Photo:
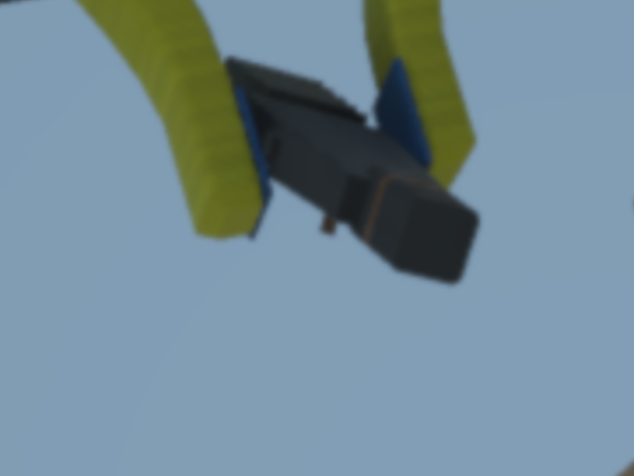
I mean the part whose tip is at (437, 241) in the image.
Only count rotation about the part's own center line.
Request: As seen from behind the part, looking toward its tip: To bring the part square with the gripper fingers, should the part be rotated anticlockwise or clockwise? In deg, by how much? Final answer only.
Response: 26 deg clockwise
